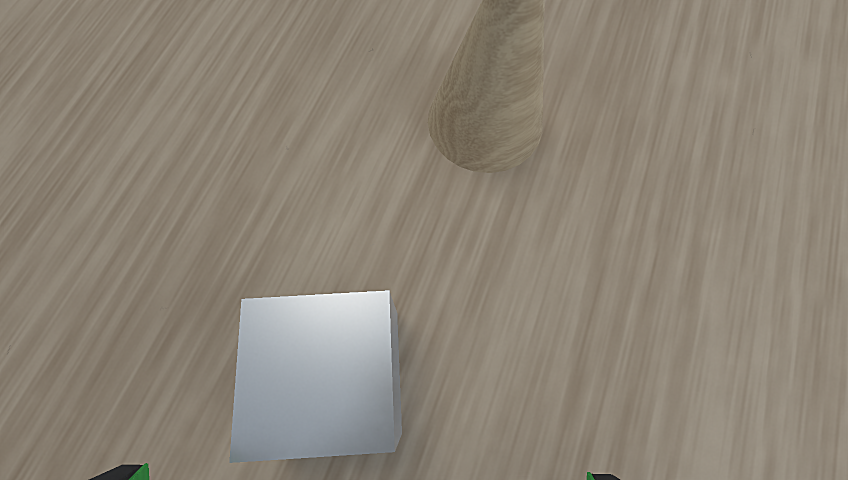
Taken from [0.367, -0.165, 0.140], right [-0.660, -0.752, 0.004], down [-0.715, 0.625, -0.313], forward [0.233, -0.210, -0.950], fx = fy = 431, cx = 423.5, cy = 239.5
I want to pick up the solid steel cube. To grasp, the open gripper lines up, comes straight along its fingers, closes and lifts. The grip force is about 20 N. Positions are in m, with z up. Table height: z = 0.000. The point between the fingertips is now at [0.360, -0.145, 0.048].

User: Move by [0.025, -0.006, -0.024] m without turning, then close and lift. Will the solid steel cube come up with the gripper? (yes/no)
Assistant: yes

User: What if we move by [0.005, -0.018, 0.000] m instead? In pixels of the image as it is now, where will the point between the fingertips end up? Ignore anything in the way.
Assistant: [421, 389]

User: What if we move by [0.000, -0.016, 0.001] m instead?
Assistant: [429, 419]

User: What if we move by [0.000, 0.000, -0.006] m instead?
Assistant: [371, 471]
